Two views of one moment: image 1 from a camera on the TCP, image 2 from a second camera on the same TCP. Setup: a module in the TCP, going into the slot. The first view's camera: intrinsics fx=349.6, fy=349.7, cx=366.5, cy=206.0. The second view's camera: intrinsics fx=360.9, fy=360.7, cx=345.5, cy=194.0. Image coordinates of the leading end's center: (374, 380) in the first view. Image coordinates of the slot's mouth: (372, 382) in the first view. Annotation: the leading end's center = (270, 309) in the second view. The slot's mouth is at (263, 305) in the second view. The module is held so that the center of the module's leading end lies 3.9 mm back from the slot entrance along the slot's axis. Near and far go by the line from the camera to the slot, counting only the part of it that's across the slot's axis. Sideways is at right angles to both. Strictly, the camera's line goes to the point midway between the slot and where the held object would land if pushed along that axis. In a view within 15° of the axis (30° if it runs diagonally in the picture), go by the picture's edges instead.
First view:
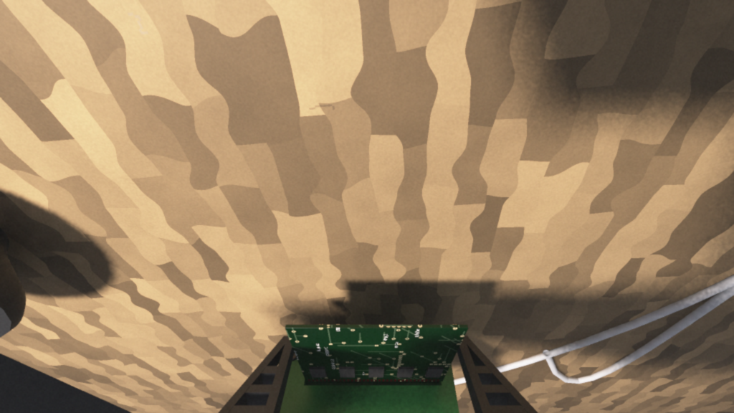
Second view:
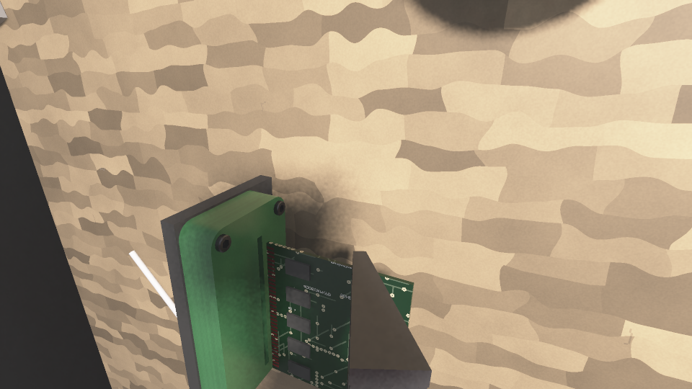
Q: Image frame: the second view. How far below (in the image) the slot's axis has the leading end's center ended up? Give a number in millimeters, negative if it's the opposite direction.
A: 0.5

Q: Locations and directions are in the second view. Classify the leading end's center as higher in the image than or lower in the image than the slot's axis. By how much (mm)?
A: Lower, 0.5 mm
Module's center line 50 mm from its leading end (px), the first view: (376, 340)
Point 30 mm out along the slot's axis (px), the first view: (373, 361)
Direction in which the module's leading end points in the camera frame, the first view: [0.00, 0.69, 0.73]
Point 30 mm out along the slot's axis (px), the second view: (320, 326)
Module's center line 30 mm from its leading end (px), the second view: (328, 330)
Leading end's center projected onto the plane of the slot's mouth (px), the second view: (263, 306)
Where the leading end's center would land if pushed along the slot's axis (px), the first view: (374, 382)
